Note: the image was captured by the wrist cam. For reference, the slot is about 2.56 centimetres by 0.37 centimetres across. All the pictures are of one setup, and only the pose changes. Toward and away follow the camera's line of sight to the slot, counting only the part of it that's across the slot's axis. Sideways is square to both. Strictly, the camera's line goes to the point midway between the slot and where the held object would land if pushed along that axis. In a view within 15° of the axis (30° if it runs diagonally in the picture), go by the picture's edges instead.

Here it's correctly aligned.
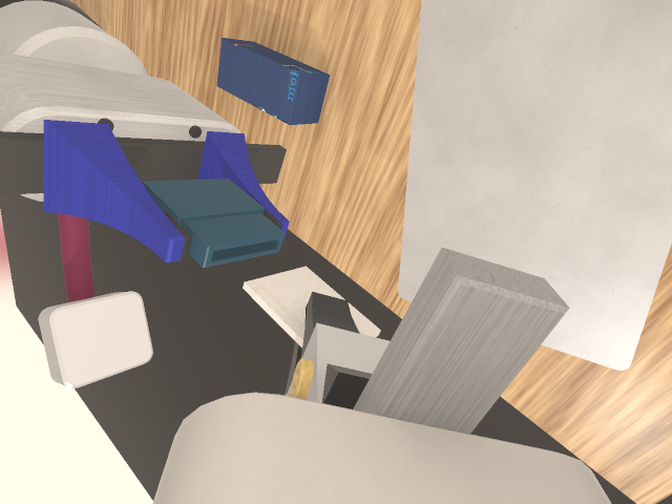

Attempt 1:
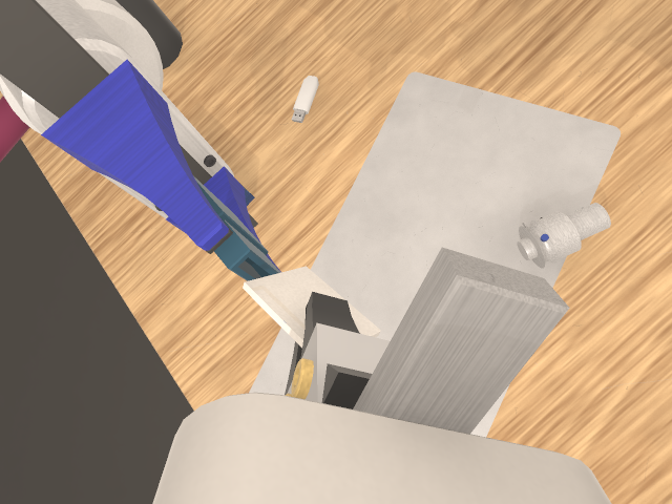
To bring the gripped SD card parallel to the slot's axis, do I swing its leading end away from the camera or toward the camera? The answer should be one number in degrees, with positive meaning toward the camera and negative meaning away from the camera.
5

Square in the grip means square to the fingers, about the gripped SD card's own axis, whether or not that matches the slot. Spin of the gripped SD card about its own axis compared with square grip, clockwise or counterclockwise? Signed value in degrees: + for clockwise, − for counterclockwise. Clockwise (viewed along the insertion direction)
0

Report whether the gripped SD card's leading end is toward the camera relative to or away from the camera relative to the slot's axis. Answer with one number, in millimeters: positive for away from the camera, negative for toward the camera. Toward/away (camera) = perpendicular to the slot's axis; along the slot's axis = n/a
-0.2

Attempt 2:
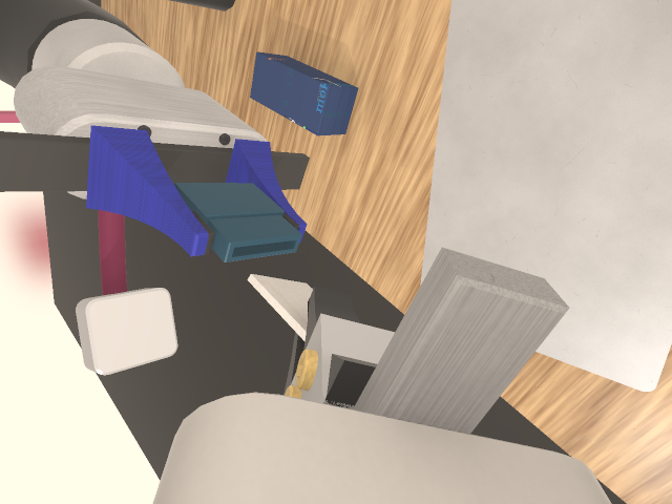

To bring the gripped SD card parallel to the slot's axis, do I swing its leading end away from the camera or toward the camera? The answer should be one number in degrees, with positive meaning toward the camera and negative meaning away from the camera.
3

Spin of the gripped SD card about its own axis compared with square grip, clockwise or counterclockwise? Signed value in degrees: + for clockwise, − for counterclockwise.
18

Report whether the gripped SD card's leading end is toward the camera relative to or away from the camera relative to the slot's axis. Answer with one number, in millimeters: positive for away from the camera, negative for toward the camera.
-5.4
